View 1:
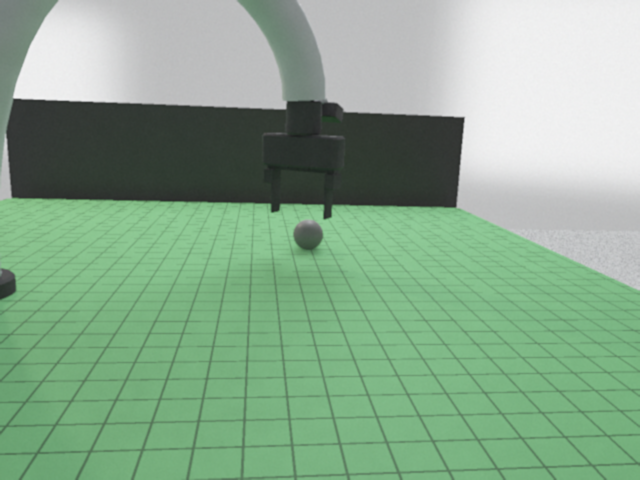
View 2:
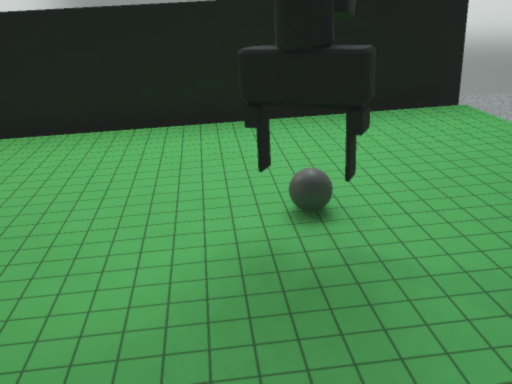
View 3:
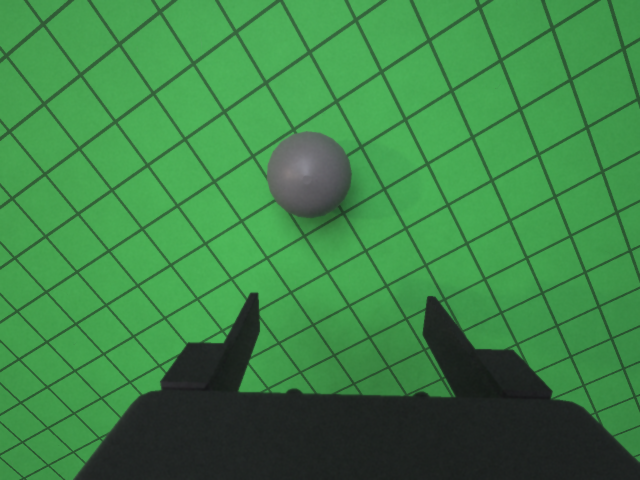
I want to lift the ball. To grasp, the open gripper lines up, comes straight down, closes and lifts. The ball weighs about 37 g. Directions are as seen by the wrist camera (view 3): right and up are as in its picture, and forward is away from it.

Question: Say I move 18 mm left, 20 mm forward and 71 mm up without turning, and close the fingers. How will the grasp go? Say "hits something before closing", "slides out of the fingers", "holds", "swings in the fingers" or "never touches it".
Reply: holds

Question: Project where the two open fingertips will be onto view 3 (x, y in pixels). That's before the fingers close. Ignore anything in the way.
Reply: [234, 179] and [379, 181]

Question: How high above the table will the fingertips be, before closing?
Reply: 28 mm
